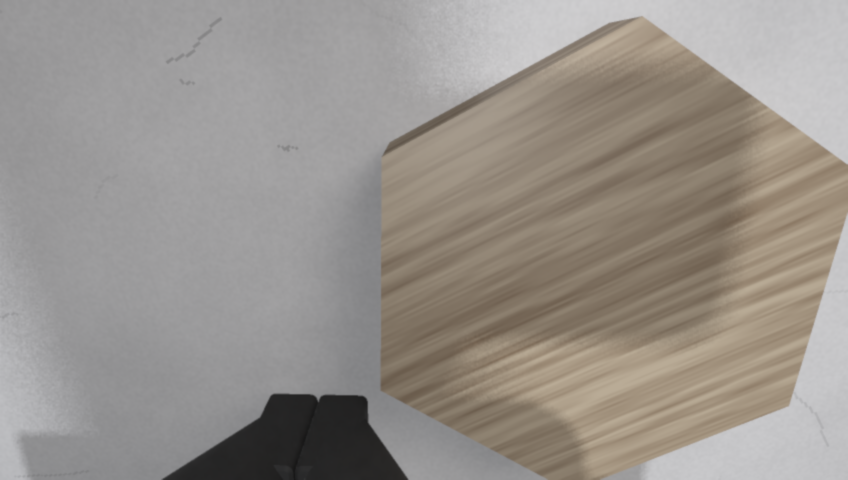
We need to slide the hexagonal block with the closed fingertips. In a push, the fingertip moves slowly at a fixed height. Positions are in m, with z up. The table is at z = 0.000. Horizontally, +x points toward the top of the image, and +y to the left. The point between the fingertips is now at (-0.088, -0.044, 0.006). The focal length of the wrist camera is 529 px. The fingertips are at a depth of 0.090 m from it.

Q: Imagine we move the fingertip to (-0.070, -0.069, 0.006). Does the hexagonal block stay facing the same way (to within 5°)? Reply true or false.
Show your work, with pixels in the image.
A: The push goes from (321, 433) to (471, 343).
In the image, it goes mostly right.
The center of mass is at (588, 273).
The push's line passes through the center of mass.
Pushing right, through the center of mass, slides it with almost no turn.
Answer: true

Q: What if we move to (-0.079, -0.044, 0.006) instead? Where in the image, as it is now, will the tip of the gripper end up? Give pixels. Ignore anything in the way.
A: (317, 388)

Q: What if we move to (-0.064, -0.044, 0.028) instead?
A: (269, 391)
